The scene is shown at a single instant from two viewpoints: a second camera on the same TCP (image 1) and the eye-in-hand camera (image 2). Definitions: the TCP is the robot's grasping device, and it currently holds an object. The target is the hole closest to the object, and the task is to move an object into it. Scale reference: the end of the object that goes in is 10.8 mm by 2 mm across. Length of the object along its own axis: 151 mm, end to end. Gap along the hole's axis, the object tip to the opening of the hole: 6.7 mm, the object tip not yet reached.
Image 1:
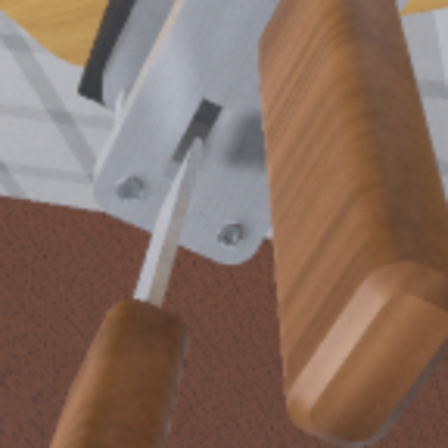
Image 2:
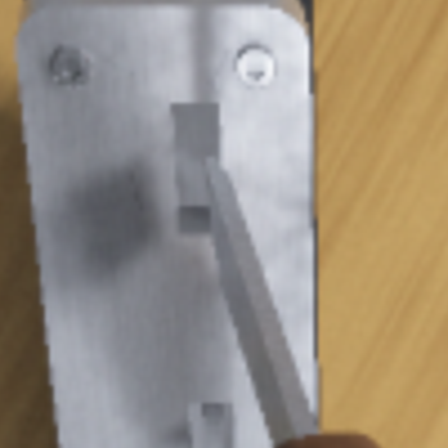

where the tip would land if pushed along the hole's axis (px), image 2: (211, 166)
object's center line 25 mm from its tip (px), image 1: (167, 231)
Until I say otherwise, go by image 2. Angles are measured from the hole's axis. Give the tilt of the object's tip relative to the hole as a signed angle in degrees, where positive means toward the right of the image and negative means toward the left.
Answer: -7°
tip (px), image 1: (187, 161)
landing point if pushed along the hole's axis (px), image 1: (187, 142)
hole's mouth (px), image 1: (196, 144)
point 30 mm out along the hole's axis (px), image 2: (202, 308)
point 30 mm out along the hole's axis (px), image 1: (197, 236)
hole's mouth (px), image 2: (198, 170)
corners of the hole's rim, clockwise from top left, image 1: (203, 97), (232, 111), (190, 188), (161, 175)
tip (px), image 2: (213, 195)
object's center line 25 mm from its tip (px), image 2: (251, 310)
